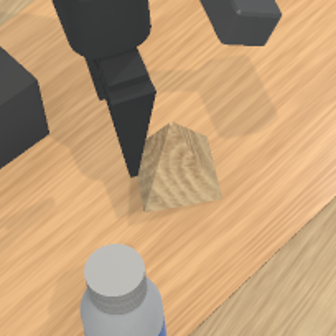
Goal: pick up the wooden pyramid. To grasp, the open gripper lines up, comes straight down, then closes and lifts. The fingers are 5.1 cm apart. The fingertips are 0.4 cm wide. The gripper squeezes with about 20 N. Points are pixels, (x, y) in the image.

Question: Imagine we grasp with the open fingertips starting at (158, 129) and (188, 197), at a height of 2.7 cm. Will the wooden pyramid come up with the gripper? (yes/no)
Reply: yes
